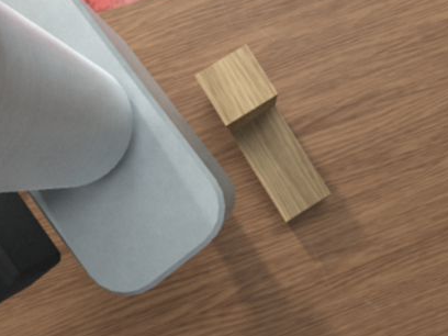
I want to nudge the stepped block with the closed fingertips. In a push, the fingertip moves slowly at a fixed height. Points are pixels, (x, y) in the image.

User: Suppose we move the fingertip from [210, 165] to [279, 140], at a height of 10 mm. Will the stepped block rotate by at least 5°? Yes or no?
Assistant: Yes
